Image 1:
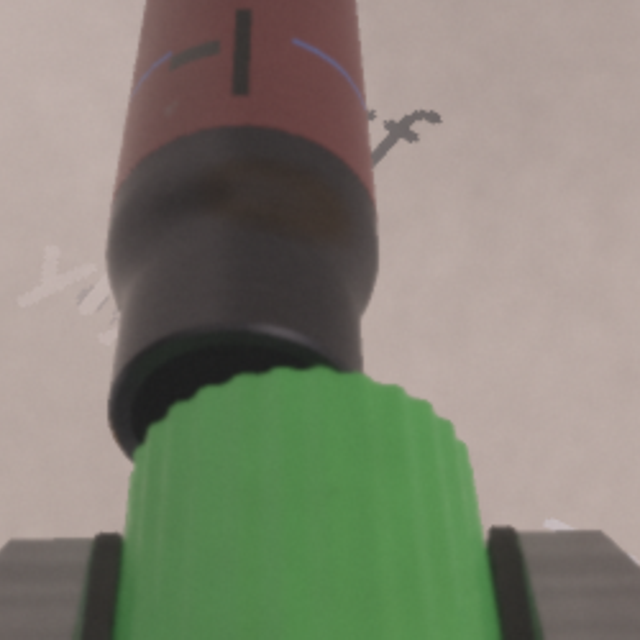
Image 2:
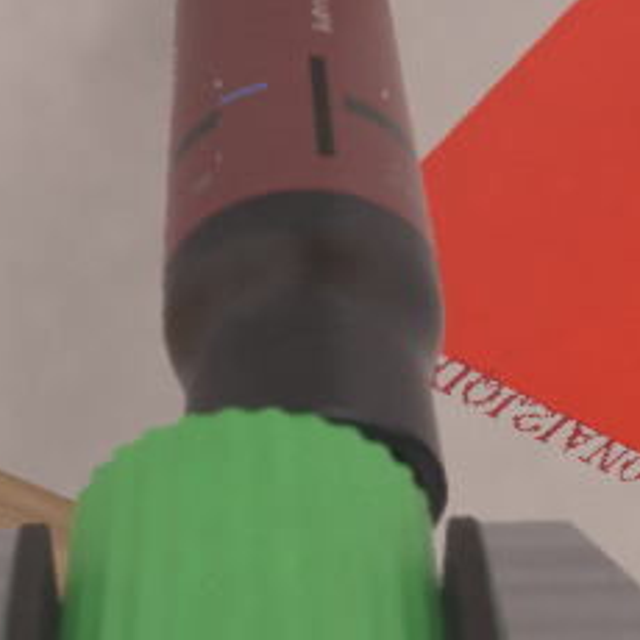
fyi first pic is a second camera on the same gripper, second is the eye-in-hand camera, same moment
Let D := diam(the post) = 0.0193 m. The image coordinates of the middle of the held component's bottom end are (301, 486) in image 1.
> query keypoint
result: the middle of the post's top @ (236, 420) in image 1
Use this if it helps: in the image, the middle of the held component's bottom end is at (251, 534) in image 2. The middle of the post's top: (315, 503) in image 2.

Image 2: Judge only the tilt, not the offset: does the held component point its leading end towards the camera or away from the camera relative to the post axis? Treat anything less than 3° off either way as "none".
none
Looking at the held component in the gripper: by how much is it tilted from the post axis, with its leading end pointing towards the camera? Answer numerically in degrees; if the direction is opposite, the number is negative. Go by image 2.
-1
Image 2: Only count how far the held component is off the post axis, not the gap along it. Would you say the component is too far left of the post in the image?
Yes
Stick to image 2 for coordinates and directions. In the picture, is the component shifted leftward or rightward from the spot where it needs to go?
It's shifted leftward.
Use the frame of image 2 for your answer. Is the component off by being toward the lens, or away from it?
Toward the lens, 2.4 mm.
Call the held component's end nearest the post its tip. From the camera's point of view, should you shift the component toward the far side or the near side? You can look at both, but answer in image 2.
The far side
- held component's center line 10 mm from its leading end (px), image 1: (305, 614)
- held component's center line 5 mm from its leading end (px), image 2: (251, 599)
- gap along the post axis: 4.1 mm
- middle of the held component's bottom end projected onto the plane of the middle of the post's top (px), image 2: (250, 483)
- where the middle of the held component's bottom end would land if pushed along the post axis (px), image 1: (300, 440)
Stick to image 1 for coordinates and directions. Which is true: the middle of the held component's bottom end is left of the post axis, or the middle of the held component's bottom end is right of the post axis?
right
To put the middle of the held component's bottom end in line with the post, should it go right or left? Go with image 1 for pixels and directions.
left
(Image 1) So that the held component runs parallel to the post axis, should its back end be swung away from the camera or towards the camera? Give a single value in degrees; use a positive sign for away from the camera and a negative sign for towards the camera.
-1
